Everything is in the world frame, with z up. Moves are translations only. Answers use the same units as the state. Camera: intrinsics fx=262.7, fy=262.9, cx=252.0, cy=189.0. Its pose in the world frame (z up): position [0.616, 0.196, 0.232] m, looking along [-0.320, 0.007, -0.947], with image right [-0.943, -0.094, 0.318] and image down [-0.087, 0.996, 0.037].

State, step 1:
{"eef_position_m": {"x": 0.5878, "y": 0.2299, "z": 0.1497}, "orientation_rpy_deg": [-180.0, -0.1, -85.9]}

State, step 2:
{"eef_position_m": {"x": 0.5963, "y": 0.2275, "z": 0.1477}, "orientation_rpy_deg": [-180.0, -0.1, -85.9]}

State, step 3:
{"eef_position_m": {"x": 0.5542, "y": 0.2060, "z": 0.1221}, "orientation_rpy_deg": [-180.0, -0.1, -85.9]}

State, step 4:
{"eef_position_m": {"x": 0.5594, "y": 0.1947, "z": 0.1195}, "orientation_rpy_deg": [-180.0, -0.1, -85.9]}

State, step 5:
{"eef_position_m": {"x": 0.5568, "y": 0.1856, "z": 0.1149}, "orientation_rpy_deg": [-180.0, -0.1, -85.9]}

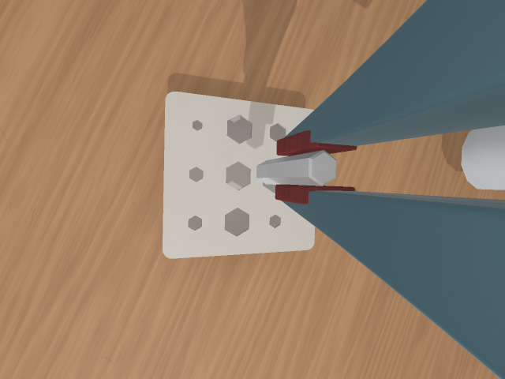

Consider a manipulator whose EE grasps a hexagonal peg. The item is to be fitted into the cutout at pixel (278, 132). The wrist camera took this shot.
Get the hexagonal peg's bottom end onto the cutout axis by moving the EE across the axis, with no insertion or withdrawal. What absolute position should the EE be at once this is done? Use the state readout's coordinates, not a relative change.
{"x": 0.5384, "y": 0.1537, "z": 0.1149}

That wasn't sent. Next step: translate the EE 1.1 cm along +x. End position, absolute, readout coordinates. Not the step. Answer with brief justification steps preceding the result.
Now at {"x": 0.5568, "y": 0.1856, "z": 0.1149}
Move by {"x": 0.0110, "y": 0.0000, "z": 0.0000}
x: 0.5568 + 0.0110 = 0.5678
y: 0.1856 + 0.0000 = 0.1856
z: 0.1149 + 0.0000 = 0.1149
Answer: {"x": 0.5678, "y": 0.1856, "z": 0.1149}
